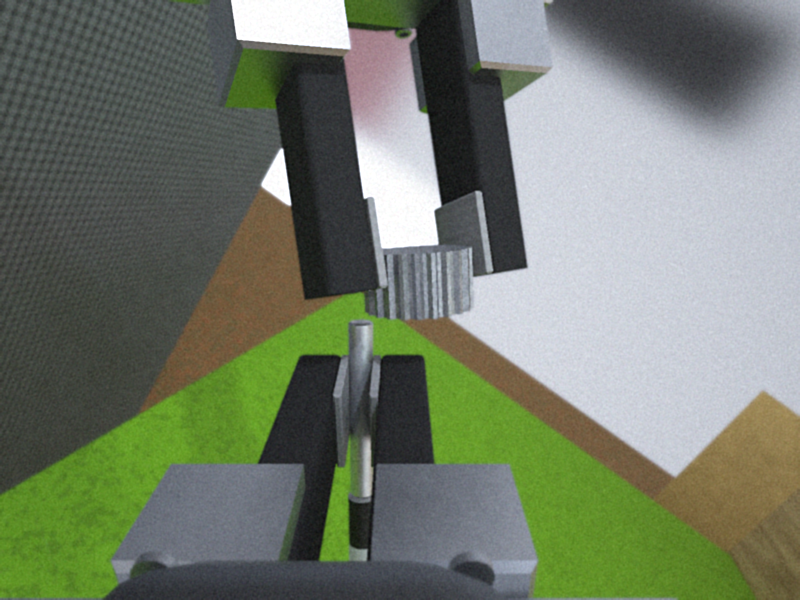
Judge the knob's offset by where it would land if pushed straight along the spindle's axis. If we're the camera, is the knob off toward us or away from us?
toward us
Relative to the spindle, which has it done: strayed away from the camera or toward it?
toward
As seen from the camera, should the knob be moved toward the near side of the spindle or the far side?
far
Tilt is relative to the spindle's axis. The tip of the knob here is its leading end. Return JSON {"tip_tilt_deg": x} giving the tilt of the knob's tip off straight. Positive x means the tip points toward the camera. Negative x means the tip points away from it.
{"tip_tilt_deg": -2}
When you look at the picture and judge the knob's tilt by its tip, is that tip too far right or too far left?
The tip is too far right.
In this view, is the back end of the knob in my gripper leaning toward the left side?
Yes
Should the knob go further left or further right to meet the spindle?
left
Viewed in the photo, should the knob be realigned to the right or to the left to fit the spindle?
Left
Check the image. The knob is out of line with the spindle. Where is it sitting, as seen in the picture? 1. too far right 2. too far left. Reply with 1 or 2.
1
